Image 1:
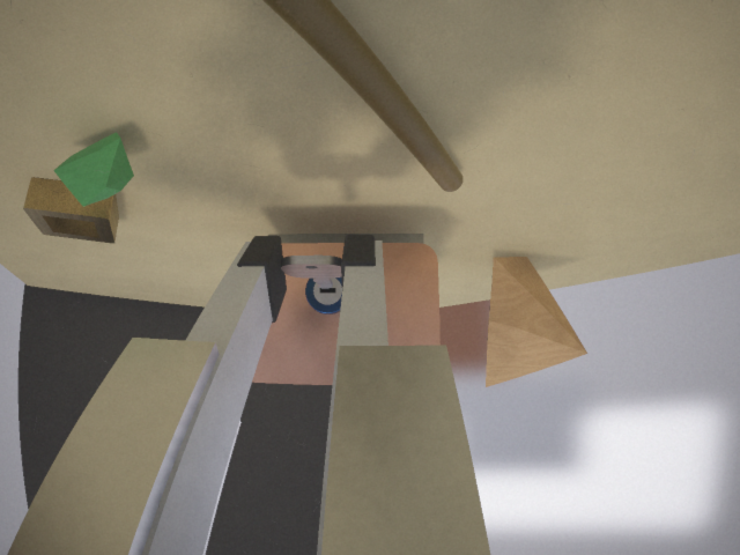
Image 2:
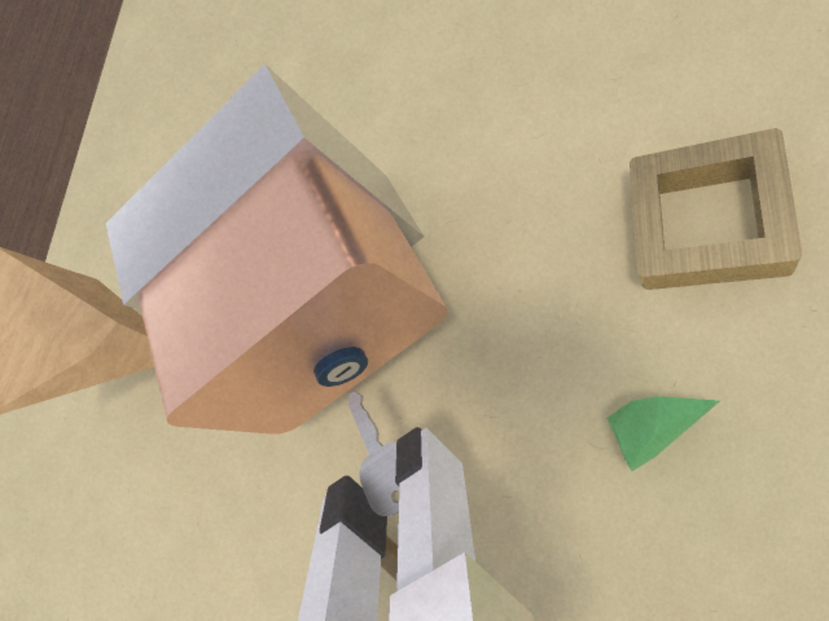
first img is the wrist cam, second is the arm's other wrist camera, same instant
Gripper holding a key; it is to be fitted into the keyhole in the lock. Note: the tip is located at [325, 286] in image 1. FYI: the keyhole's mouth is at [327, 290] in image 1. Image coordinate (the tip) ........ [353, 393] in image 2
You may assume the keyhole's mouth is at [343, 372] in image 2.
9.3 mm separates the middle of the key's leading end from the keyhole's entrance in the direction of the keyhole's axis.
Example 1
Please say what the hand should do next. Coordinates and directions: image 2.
It's lined up and straight, so guide it straight in.
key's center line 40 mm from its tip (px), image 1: [311, 262]
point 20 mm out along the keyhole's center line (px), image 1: [322, 281]
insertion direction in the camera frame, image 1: [0.00, 0.20, 0.98]
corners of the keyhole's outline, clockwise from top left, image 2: [334, 376], [348, 366], [352, 367], [338, 377]
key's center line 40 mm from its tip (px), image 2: [398, 496]
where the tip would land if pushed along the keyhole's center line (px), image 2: [343, 372]
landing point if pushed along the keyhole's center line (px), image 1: [327, 290]
